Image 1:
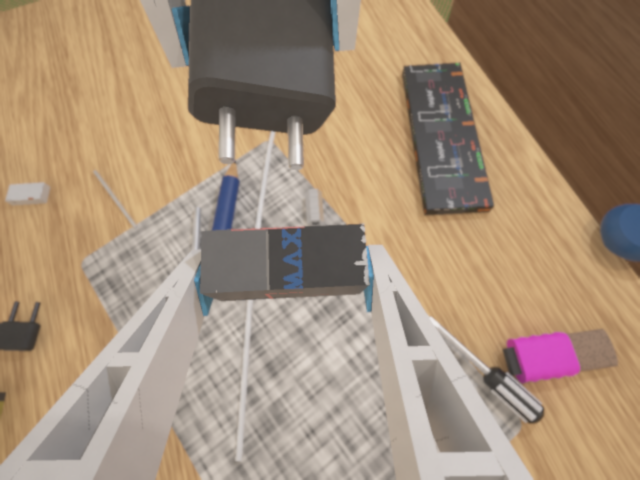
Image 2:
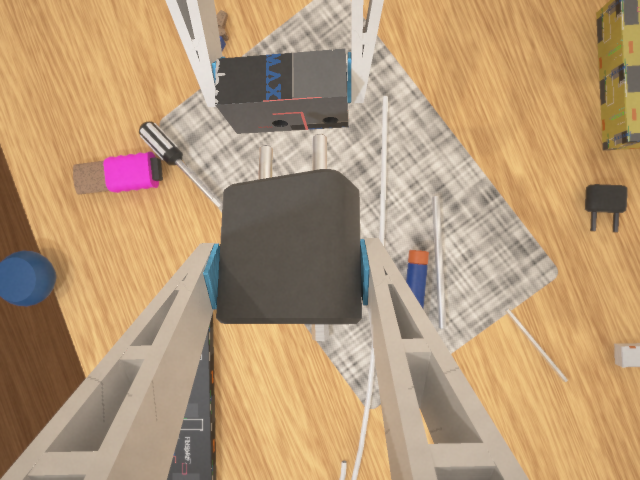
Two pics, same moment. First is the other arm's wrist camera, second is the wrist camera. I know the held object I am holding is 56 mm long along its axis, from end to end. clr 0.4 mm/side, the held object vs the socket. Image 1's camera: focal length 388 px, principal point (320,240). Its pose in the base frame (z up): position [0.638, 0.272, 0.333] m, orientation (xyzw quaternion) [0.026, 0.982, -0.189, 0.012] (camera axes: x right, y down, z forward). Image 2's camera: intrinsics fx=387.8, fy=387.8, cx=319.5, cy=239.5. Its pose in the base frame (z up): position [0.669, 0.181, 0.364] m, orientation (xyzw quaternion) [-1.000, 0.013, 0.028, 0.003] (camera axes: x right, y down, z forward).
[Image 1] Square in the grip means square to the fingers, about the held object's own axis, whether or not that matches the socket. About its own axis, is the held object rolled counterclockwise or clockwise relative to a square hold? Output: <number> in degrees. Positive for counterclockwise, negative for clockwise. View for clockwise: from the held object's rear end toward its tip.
23

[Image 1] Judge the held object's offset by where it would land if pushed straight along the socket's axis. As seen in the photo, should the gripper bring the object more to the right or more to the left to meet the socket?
It should bring it more to the right.

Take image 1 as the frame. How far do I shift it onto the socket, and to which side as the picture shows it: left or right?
1.2 mm to the right

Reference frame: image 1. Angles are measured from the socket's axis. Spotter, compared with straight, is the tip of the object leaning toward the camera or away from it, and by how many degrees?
Away from the camera, 4°

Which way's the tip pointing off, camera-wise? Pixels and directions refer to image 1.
Away from the camera.

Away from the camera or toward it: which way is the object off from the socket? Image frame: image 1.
toward

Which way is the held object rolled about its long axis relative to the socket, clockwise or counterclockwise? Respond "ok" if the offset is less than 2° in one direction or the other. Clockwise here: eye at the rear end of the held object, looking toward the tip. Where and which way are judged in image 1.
counterclockwise
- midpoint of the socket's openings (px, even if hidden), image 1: (268,242)
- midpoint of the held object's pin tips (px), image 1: (262,165)
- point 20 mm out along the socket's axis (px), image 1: (267,183)
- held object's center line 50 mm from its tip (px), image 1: (261,4)
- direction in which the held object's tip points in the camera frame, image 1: [0.04, 0.98, -0.18]
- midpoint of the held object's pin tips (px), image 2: (292,142)
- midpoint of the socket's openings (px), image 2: (305,122)
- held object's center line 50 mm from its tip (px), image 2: (289,303)
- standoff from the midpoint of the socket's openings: 16.6 mm
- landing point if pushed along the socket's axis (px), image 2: (291,92)
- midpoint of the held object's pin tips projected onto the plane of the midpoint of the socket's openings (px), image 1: (263,223)

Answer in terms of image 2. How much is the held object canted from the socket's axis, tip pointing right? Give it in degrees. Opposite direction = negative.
1
